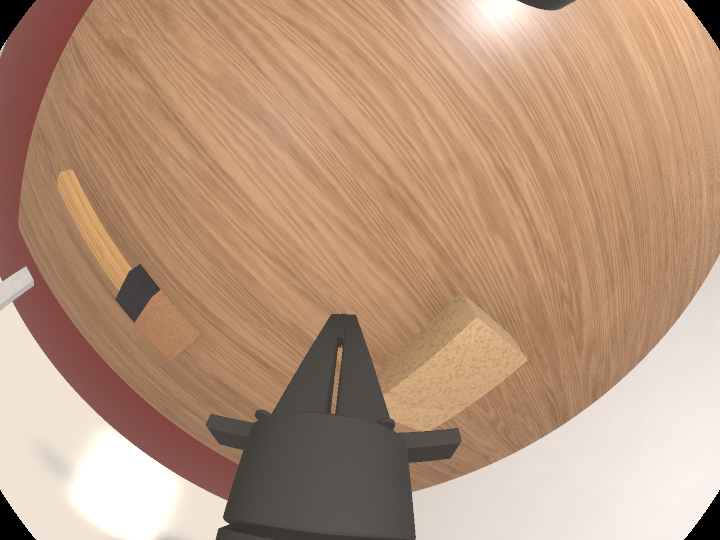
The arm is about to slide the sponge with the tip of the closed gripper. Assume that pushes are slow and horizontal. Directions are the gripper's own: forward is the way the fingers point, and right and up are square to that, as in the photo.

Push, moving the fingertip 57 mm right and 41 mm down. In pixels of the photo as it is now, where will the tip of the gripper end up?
(432, 369)

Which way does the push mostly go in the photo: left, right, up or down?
right

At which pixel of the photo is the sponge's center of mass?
(443, 374)

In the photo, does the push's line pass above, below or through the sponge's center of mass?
Through it

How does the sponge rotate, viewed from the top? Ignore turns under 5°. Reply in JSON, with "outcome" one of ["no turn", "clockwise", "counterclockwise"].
{"outcome": "no turn"}
